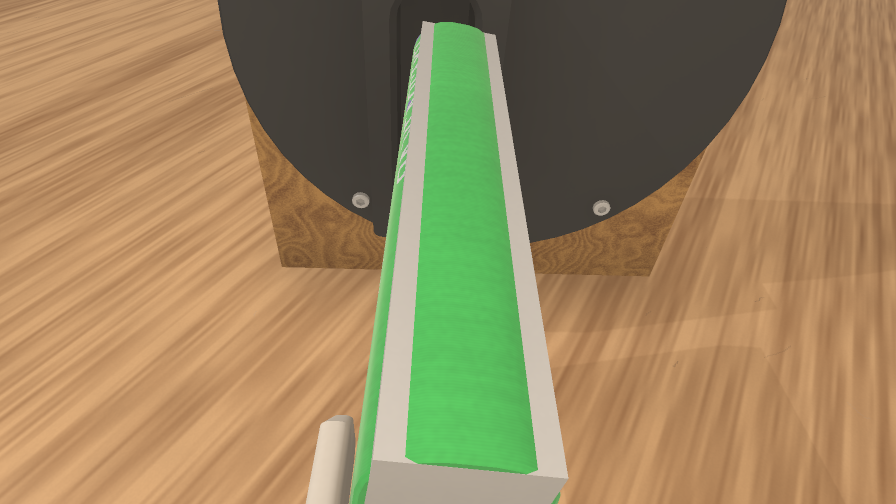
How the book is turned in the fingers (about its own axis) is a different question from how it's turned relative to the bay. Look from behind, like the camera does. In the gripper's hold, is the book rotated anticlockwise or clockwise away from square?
It's rotated clockwise by 7 degrees.
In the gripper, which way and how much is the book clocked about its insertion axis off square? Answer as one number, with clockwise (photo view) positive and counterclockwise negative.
7°
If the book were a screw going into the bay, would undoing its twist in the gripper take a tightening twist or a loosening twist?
It would take a loosening twist of 7 degrees.
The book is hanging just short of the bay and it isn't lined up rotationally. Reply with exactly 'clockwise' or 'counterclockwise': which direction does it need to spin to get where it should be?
counterclockwise
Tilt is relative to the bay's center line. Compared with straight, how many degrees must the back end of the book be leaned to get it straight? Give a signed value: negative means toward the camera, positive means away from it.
+2°
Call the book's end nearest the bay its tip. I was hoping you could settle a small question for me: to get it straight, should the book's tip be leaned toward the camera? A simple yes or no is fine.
Yes
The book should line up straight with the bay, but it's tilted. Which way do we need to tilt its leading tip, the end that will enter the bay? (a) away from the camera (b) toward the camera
b
